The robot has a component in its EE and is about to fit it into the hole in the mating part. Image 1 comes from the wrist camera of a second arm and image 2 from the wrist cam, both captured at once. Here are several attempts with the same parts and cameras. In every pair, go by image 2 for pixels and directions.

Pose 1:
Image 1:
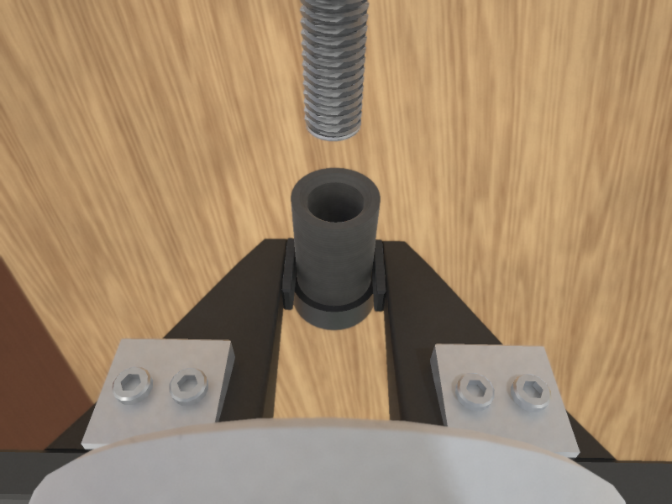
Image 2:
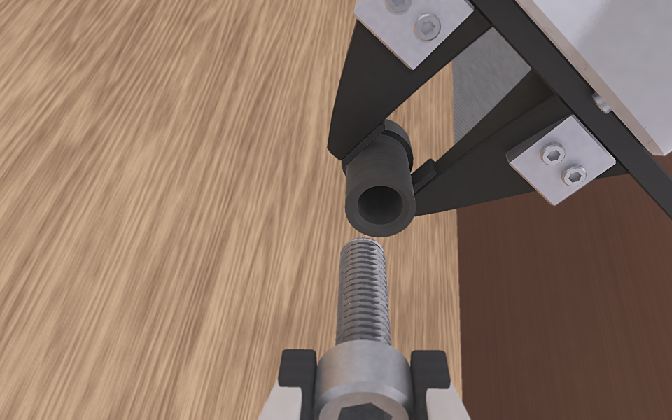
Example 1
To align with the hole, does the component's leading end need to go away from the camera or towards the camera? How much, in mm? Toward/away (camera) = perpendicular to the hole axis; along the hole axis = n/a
towards, 5.2 mm

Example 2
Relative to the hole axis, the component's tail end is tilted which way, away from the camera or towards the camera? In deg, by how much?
0°
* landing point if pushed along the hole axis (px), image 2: [362, 227]

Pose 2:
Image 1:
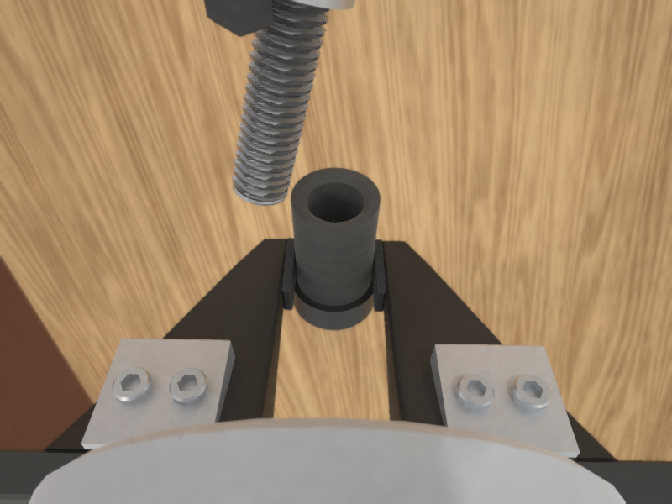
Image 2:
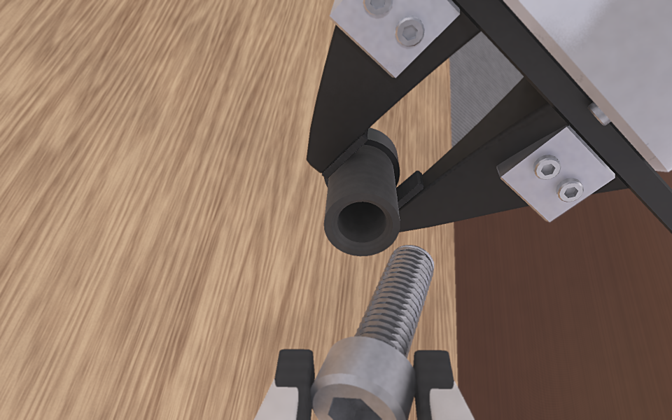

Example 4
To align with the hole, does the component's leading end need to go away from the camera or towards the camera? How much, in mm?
towards, 8.7 mm

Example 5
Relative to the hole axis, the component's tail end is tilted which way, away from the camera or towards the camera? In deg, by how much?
towards, 4°
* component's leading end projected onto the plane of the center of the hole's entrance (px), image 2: [411, 255]

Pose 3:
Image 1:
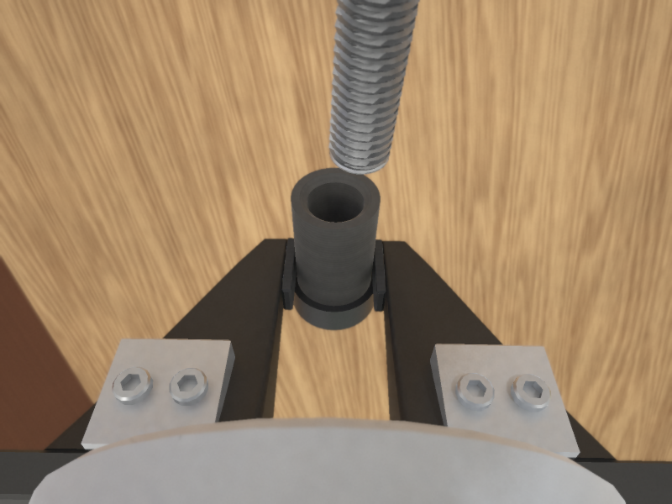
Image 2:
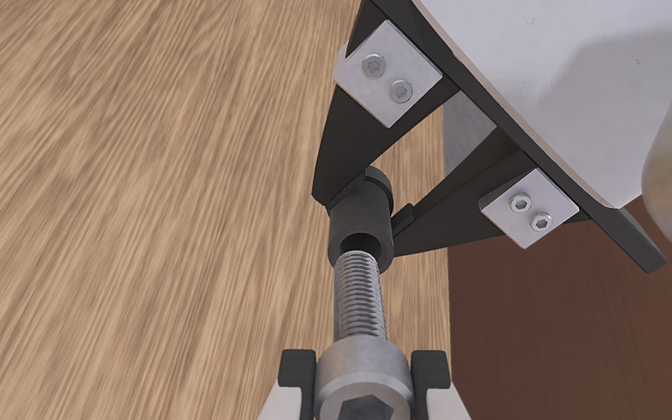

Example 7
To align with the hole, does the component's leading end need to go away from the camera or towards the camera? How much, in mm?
away, 4.1 mm

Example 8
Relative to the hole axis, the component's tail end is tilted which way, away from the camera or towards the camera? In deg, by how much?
towards, 5°
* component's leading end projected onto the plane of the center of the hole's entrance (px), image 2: [356, 239]

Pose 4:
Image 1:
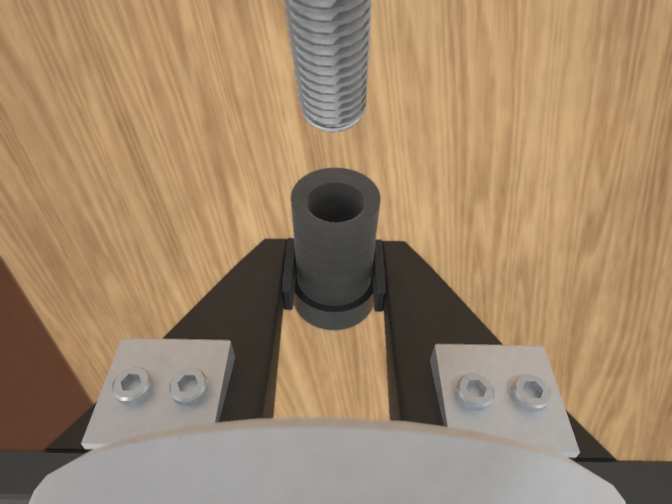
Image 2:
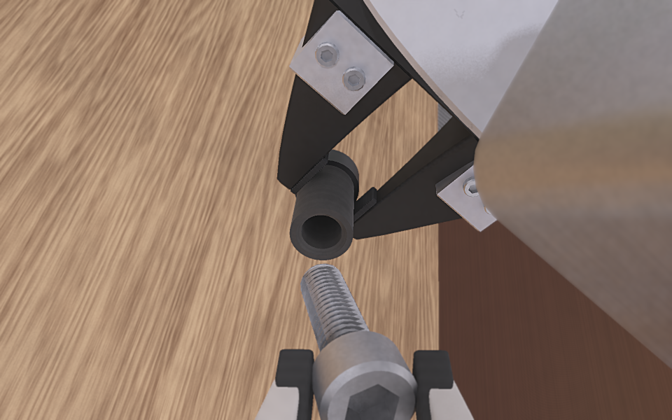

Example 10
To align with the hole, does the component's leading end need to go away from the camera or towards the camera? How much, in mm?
away, 0.8 mm

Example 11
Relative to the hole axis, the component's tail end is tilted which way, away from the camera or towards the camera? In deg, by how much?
towards, 14°
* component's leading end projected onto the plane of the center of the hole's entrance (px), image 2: [326, 233]

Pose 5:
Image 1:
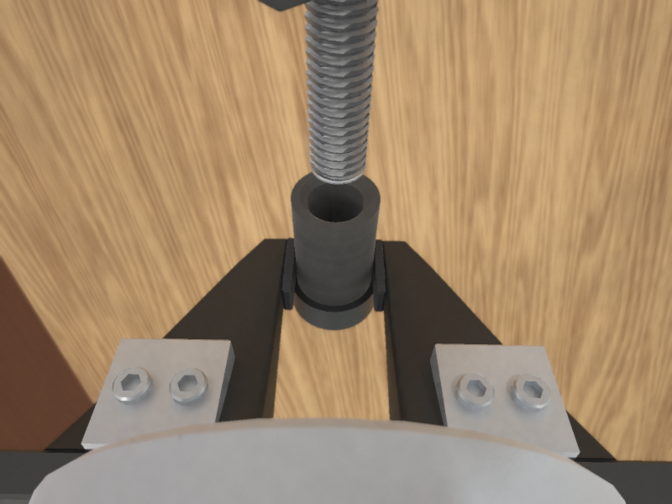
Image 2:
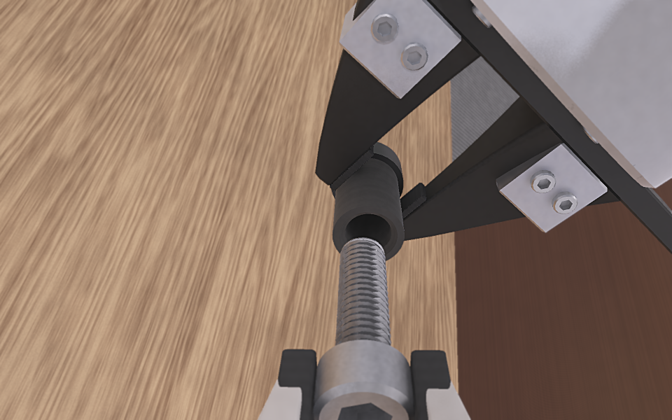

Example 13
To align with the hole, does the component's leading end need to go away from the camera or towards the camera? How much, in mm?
towards, 0.9 mm

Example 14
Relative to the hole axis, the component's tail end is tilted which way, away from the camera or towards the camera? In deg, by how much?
0°
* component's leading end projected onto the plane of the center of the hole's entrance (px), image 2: [362, 240]
